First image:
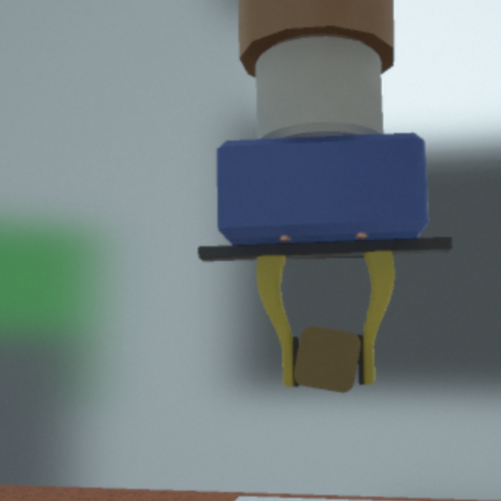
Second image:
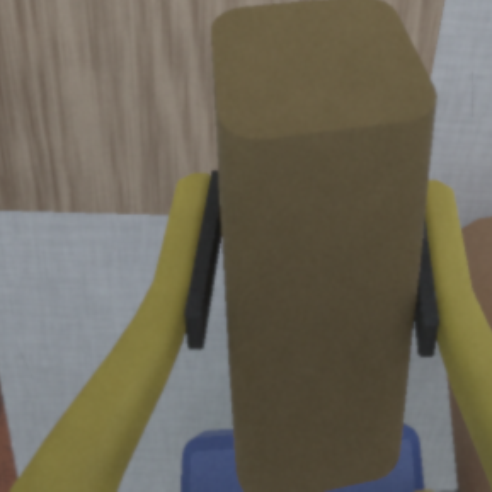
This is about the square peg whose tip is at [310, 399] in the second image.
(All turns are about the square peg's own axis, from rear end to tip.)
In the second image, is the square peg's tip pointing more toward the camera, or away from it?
away

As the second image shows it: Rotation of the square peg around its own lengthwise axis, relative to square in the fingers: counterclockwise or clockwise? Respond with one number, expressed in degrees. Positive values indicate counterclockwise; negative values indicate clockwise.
12

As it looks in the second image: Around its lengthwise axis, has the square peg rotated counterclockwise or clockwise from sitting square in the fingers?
counterclockwise
